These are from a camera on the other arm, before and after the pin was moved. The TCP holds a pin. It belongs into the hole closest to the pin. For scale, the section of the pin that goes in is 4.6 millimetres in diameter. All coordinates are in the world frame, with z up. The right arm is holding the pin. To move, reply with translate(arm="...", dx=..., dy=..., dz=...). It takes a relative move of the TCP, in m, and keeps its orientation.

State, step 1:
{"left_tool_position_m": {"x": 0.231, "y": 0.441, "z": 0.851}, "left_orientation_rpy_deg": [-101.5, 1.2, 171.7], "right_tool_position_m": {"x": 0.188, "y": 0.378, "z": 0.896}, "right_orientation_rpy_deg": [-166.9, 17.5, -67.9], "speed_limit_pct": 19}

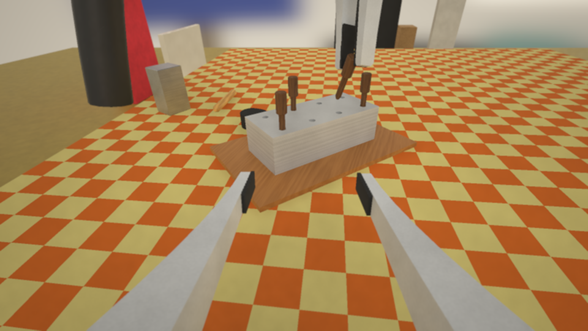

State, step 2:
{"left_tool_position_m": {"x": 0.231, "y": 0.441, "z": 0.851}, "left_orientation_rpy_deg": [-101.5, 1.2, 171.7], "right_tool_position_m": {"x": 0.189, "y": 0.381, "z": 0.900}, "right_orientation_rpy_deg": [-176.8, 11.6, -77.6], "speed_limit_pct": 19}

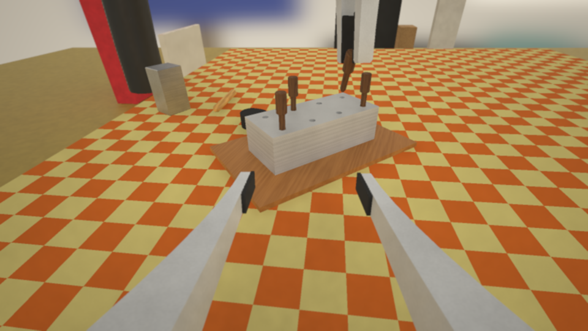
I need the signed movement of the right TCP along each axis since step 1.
{"x": 0.001, "y": 0.003, "z": 0.004}

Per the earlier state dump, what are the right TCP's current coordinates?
{"x": 0.189, "y": 0.381, "z": 0.900}
